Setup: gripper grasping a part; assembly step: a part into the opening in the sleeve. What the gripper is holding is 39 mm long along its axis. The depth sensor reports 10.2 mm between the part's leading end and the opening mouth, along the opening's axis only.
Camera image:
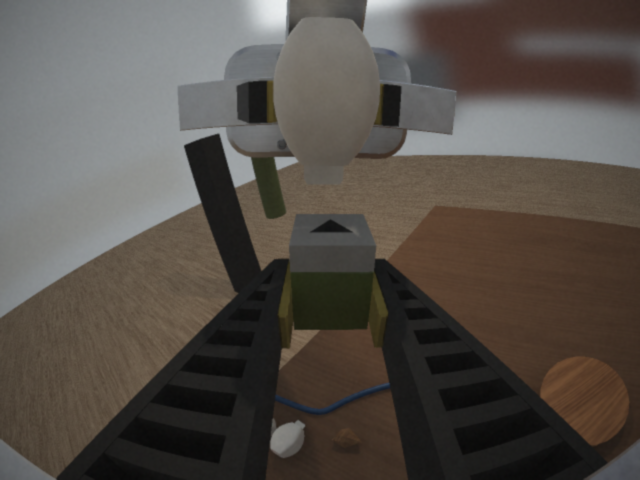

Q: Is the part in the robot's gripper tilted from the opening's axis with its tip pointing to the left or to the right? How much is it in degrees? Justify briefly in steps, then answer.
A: Tip at (323, 181)
30 mm back along its center line: (325, 59)
If it were straight, that would be at (323, 60)
The difference has a component of 2.6 px to the right
At about 4.36 px/mm, that's 2.6 / 4.36 = 0.6 mm
Its rear end leans asin(0.6 / 30) = 1° that way, so its tip points to the left
So: 1° left
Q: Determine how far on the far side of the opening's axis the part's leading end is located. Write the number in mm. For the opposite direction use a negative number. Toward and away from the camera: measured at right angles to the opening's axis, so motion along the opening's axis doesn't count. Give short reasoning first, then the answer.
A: Tip at (323, 181), opening at (331, 227)
Gap along the axis ≈ 10.2 mm
Pushed straight in, it lands at (322, 220)
Its miss has a component of 7.1 px further from the camera
Scale that way ≈ 1.43 px/mm
Offset = 7.1 / 1.43 = 5.0 mm
So: 5.0
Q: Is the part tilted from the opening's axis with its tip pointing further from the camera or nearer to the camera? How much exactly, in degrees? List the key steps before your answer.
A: Tip at (323, 181)
30 mm back along its center line: (325, 59)
If it were straight, that would be at (323, 60)
The difference has a component of 1.3 px nearer to the camera
At about 0.82 px/mm, that's 1.3 / 0.82 = 1.6 mm
Its rear end leans asin(1.6 / 30) = 3° that way, so its tip points further from the camera
So: 3° further
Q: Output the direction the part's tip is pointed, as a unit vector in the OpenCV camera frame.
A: [-0.02, 0.89, 0.46]
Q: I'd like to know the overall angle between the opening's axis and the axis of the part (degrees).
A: 3
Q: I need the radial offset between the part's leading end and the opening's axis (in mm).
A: 5.4
